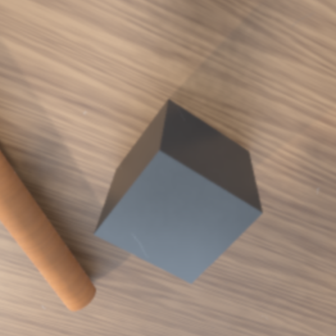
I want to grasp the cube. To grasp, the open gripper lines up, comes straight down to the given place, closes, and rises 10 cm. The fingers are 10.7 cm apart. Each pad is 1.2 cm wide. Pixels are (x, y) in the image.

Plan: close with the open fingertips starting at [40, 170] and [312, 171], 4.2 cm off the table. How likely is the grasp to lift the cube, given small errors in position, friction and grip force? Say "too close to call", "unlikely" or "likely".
unlikely
